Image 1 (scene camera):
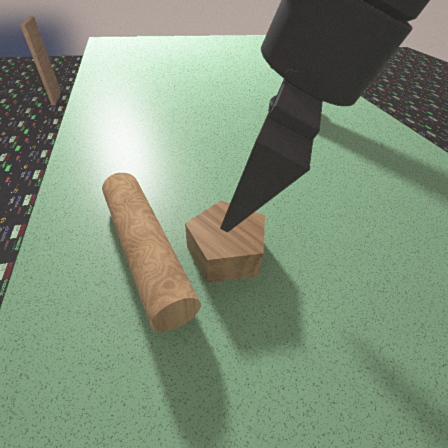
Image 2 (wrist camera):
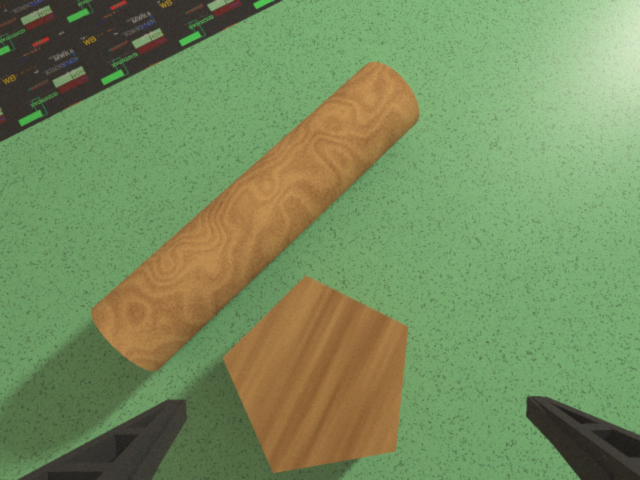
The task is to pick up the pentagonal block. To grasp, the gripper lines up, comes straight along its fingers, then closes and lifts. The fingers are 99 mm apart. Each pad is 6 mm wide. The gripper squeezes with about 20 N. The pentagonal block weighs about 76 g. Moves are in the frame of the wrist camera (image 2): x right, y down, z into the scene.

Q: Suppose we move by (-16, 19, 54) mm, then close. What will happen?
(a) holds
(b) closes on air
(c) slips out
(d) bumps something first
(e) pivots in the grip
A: a

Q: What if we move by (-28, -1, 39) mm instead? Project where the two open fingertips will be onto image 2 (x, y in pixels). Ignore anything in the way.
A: (145, 366) and (402, 364)

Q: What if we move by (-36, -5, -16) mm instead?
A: (24, 416) and (415, 412)

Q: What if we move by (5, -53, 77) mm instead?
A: (248, 232) and (456, 230)
